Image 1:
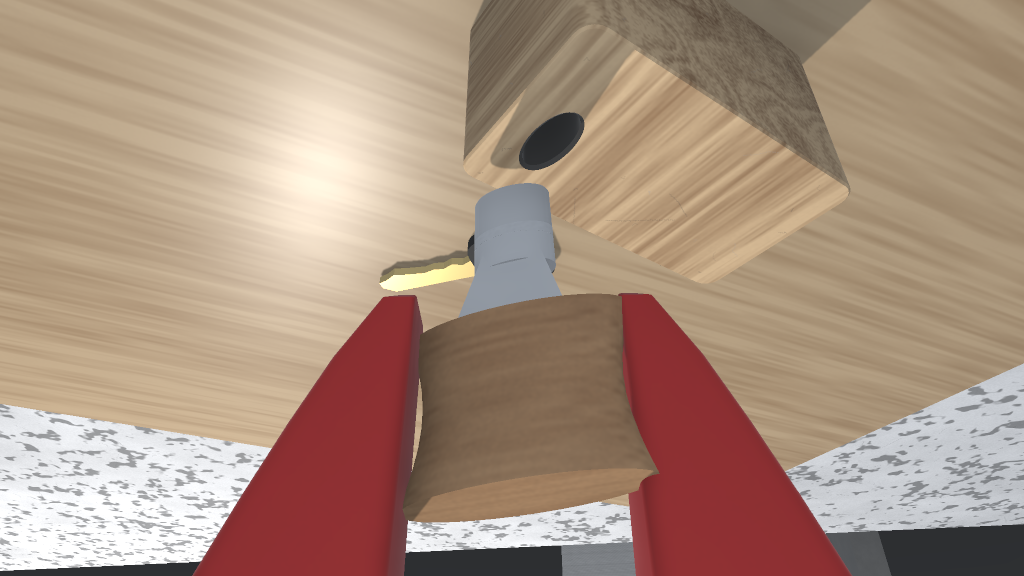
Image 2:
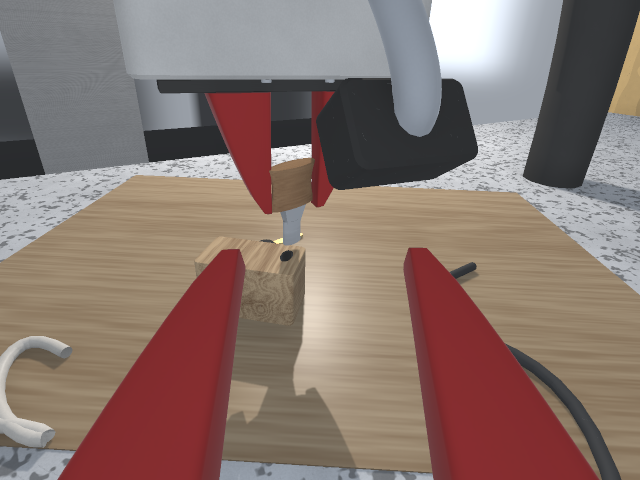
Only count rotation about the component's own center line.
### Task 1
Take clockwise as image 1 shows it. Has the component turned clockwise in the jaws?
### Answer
No
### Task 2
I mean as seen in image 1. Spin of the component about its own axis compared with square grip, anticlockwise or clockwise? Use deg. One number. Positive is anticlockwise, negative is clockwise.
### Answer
16
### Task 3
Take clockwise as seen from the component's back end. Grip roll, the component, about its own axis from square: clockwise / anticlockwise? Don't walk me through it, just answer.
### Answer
Anticlockwise
